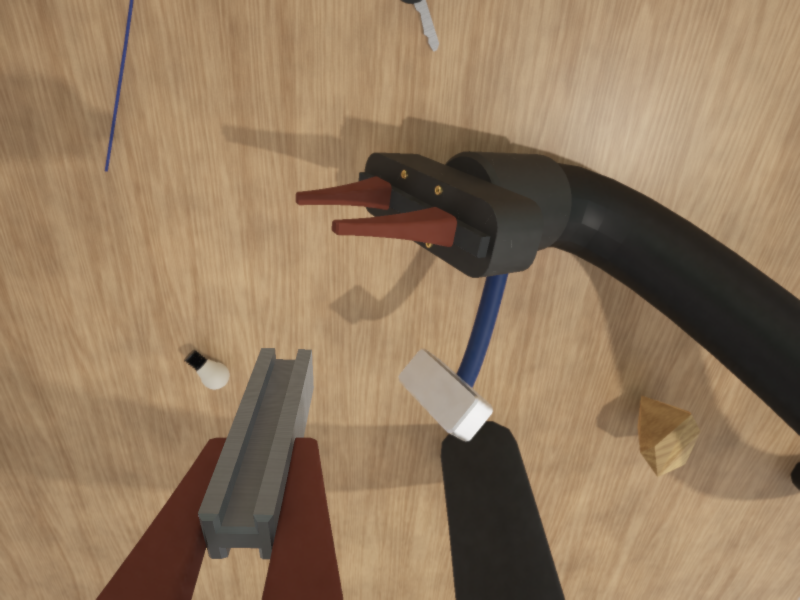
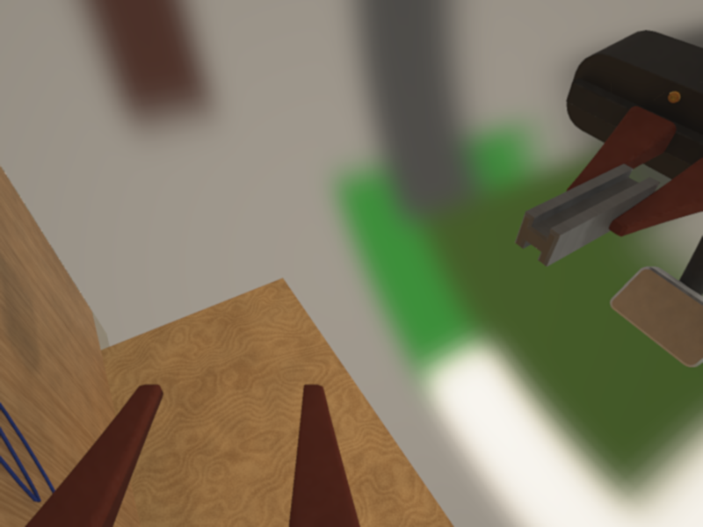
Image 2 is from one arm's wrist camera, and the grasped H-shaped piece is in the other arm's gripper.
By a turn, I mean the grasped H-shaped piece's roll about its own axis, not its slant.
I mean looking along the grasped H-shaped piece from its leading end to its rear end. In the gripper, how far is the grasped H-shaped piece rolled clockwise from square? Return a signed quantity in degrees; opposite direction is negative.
-3

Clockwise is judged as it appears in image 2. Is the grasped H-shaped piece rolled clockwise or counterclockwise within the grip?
counterclockwise
